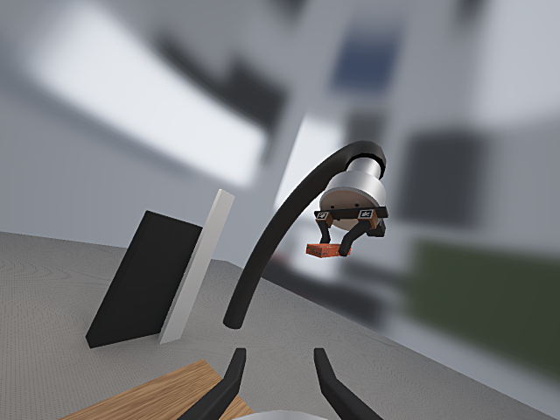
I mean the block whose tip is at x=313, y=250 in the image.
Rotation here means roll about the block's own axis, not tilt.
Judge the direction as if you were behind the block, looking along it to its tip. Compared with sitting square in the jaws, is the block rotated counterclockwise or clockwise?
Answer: counterclockwise
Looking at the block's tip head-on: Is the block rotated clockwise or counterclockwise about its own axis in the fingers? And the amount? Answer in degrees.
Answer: 9 deg clockwise
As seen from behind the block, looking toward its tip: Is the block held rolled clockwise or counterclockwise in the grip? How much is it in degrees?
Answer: 9 deg counterclockwise
